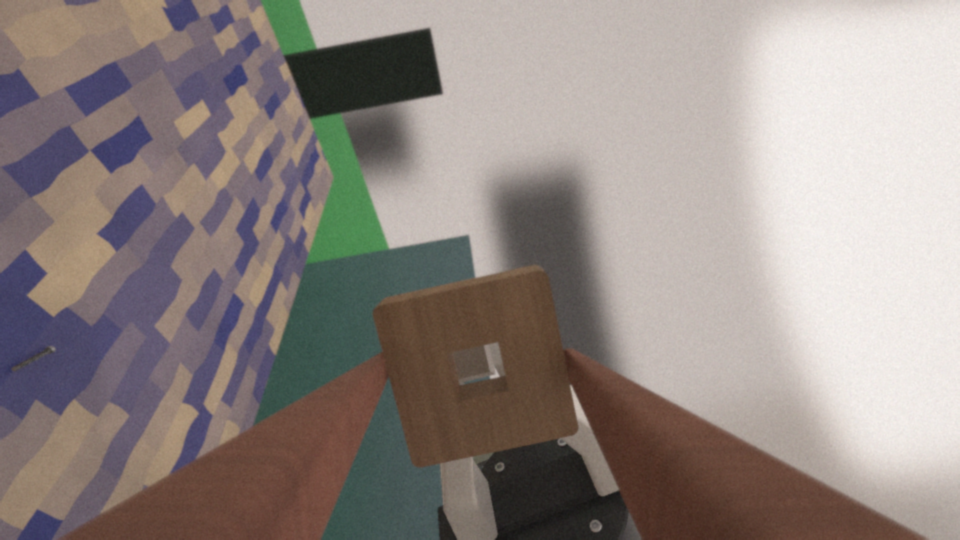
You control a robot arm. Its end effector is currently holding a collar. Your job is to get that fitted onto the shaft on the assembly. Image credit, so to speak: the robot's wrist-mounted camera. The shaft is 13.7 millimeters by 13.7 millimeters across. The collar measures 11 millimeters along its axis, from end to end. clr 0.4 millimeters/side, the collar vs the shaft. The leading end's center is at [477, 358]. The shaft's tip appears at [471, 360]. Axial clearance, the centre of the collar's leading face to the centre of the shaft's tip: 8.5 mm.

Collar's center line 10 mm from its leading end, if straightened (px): [479, 365]

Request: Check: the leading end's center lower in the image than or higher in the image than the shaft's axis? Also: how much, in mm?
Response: Higher, 2 mm

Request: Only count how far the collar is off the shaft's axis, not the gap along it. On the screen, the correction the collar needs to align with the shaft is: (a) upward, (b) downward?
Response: (b) downward
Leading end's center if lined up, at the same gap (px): [471, 365]
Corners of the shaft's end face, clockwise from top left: [451, 348], [482, 340], [490, 371], [459, 379]
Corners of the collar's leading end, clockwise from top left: [379, 298], [540, 263], [571, 415], [418, 447]

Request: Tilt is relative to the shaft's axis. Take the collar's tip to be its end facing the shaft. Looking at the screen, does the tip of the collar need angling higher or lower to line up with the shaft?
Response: Lower

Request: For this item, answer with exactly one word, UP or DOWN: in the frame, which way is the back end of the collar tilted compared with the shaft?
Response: DOWN

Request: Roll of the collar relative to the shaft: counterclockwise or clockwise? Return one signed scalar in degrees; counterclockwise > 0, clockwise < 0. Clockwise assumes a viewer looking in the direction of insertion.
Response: -0.5
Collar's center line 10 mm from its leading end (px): [477, 370]
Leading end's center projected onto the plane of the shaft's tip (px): [476, 353]

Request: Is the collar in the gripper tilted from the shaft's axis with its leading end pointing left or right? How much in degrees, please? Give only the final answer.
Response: Right, 1.9°
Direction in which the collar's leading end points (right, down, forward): [-0.01, -0.15, 0.99]

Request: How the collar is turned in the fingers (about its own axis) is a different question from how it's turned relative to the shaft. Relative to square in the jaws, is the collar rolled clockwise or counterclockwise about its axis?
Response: Counterclockwise
